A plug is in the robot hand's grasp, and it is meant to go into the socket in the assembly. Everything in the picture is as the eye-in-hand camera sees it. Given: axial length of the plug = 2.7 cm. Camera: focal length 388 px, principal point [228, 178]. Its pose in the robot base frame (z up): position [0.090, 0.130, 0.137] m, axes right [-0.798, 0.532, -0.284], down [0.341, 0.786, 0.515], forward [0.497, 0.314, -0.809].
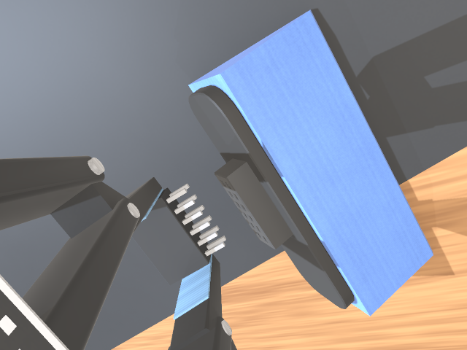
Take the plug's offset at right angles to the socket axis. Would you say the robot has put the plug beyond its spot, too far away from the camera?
Yes
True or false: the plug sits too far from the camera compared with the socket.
True
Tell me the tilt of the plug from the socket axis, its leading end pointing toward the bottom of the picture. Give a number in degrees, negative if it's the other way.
8
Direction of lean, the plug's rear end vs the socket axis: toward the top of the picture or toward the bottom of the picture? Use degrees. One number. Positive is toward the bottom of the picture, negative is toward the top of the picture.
-8
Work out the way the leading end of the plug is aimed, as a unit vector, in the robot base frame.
[-0.95, -0.02, -0.31]
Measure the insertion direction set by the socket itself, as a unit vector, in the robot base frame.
[-0.72, 0.00, -0.69]
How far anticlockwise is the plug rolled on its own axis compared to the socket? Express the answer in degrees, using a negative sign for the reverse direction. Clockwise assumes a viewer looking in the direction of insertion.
6
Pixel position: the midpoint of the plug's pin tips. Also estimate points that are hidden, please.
[206, 214]
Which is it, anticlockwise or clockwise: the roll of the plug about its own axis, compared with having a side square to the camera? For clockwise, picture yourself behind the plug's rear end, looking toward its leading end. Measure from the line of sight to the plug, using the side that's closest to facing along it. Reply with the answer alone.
Clockwise
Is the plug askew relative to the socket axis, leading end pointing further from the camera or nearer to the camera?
Nearer
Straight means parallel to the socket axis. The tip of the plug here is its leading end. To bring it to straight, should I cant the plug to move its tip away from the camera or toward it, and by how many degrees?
Tip away from the camera, 24°
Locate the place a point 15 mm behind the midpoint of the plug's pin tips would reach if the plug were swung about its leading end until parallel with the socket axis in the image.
[174, 239]
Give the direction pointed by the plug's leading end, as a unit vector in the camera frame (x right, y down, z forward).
[0.83, -0.50, -0.23]
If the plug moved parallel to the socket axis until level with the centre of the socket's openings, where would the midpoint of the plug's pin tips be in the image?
[228, 196]
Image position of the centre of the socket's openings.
[244, 211]
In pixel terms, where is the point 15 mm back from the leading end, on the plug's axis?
[174, 233]
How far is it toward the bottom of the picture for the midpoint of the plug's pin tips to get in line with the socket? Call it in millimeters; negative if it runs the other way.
7.8
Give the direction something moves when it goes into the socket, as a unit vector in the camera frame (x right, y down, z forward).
[0.77, -0.60, 0.20]
